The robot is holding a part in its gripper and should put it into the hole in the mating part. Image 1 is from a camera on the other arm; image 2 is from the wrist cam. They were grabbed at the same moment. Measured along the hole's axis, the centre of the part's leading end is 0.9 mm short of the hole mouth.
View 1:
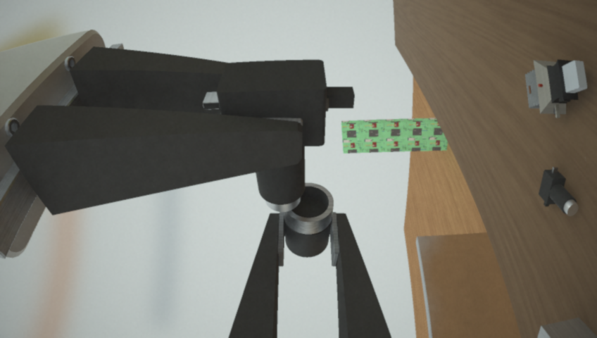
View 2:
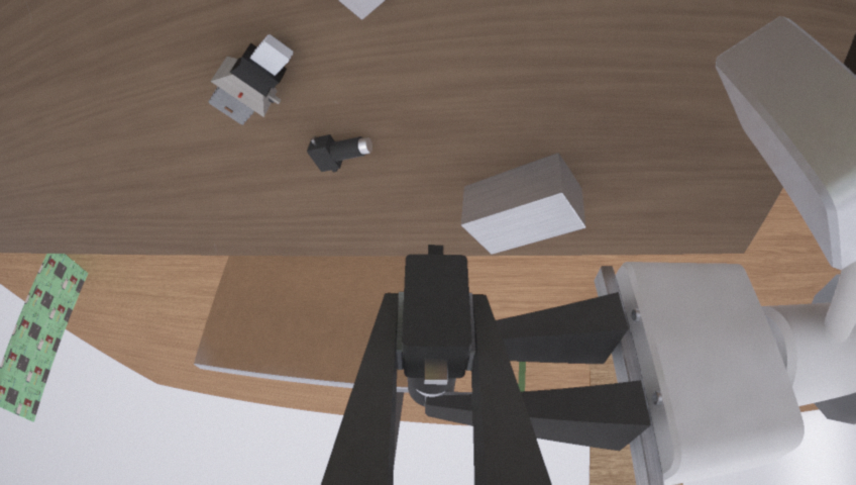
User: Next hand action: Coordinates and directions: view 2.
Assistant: Shift the part 0.009 m away from the camera. Then push it straight in.
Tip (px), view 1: [282, 198]
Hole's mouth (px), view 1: [308, 201]
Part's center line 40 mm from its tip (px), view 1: [274, 96]
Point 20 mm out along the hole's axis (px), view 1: [310, 158]
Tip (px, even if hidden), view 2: [431, 379]
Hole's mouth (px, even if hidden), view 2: [433, 356]
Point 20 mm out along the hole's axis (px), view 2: [435, 324]
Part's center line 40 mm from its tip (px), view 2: [435, 312]
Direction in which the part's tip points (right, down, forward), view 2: [-0.02, 0.65, 0.76]
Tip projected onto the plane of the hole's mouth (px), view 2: [431, 380]
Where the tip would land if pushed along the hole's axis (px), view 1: [282, 200]
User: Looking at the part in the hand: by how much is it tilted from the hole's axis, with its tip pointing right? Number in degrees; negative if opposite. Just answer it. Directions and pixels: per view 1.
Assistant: 1
